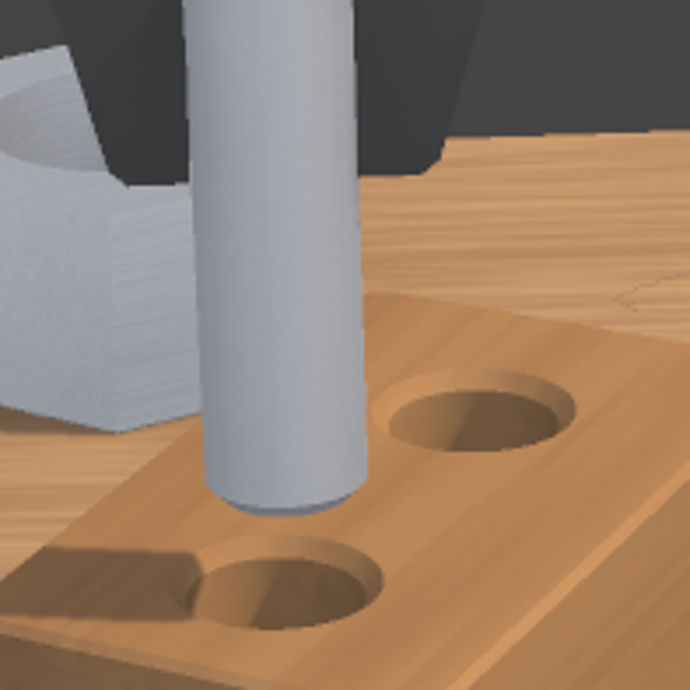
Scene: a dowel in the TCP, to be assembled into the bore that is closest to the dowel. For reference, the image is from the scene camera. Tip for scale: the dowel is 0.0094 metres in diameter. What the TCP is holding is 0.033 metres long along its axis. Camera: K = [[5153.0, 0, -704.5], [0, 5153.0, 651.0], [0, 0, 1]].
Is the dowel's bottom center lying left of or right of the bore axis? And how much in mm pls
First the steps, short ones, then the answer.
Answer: Bottom at (286, 493), bore at (275, 581)
Gap along the axis ≈ 6.4 mm
Pushed straight in, it lands at (288, 589)
Its miss has a component of 12.9 px right
Scale that way ≈ 17.08 px/mm
Offset = 12.9 / 17.08 = 0.8 mm
=> Right, 0.8 mm

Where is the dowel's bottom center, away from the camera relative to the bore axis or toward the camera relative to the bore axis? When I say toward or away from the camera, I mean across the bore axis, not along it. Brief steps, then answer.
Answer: Bottom at (286, 493), bore at (275, 581)
Gap along the axis ≈ 6.4 mm
Pushed straight in, it lands at (288, 589)
Its miss has a component of 8.6 px toward the camera
Scale that way ≈ 7.51 px/mm
Offset = 8.6 / 7.51 = 1.1 mm
=> Toward

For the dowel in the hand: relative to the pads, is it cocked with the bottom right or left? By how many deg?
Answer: Right, 1°

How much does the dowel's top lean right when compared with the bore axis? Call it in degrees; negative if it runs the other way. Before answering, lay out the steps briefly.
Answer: Bottom at (286, 493)
20 mm back along its center line: (274, 172)
If it were straight, that would be at (281, 177)
The difference has a component of 7.5 px left
At about 17.78 px/mm, that's 7.5 / 17.78 = 0.4 mm
Its top leans asin(0.4 / 20) = 1° that way, so its bottom points right
=> -1

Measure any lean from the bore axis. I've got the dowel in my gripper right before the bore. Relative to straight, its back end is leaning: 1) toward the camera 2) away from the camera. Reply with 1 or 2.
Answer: 2

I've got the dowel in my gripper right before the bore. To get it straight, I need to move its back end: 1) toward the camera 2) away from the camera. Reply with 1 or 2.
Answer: 1
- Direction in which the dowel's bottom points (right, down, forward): [0.11, 0.91, 0.41]
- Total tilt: 3°
